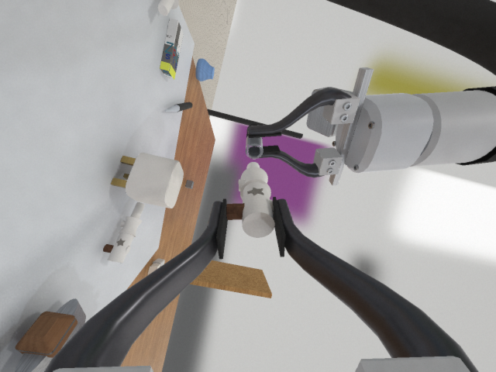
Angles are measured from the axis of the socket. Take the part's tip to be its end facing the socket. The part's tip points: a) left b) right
a
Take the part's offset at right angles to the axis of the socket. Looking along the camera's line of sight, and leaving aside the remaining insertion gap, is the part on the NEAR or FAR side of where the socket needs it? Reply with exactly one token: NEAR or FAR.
FAR
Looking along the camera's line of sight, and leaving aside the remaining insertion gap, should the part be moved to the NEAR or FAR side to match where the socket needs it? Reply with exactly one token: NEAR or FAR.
NEAR
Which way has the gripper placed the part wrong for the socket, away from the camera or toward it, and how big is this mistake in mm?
Away from the camera, 2.0 mm.
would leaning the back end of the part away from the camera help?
yes
